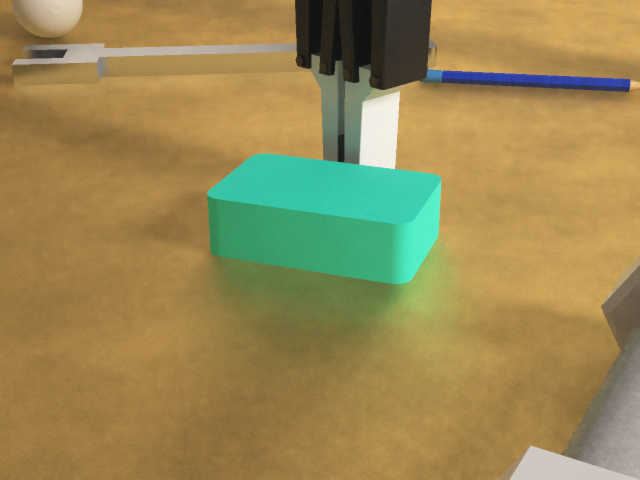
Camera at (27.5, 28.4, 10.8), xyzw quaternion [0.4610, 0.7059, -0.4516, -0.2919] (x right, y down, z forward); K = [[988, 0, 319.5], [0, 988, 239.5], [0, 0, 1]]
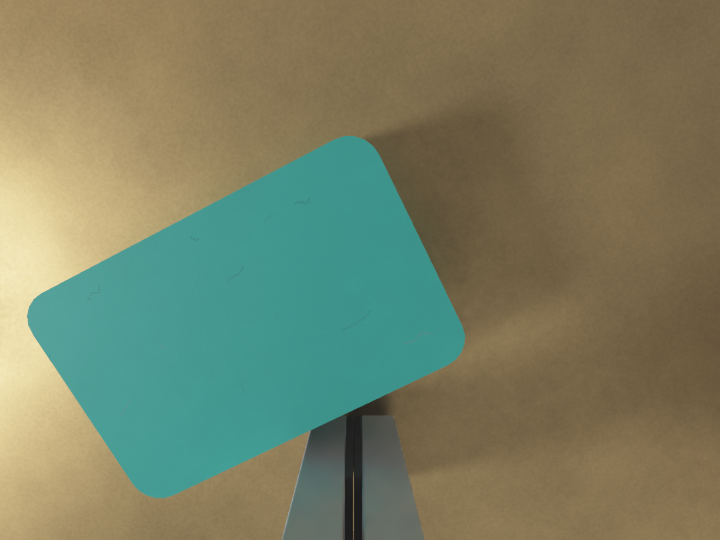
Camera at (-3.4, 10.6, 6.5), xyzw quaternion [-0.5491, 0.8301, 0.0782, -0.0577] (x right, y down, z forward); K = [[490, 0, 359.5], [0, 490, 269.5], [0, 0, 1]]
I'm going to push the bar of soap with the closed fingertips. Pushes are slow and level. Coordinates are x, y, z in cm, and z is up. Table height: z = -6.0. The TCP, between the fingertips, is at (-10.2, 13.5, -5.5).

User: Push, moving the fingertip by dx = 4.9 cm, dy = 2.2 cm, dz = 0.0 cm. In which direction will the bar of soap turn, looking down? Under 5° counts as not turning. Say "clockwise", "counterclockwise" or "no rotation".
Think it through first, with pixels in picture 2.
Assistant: The push goes from (353, 454) to (196, 326).
In picture 2, it goes mostly left.
The center of mass is at (258, 314). Projected to the push's height, it's at (264, 306).
The push's line passes below the center of mass.
Pushing left, below the center of mass, turns it clockwise.
Answer: clockwise

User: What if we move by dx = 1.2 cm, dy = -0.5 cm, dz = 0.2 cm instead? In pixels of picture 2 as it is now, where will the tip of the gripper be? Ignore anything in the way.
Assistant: (351, 414)

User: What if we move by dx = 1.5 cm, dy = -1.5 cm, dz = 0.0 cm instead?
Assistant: (383, 385)
